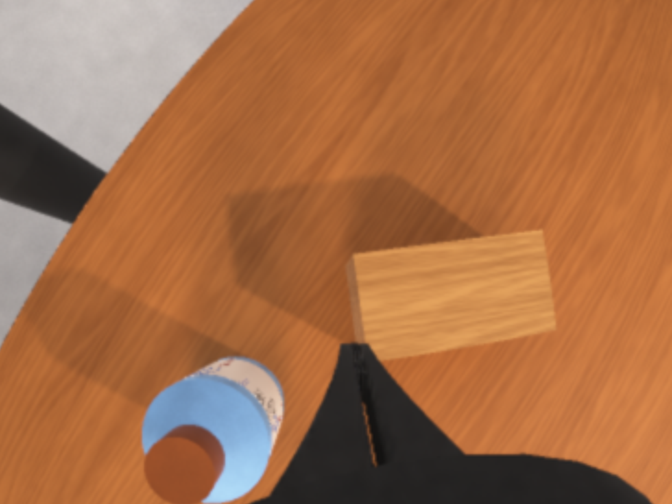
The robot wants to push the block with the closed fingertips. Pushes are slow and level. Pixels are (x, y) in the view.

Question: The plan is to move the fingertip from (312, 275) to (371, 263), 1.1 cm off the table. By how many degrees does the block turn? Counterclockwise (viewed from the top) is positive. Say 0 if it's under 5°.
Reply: -7

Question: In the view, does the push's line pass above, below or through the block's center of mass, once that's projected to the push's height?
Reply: Above it

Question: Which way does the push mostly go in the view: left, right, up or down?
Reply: right
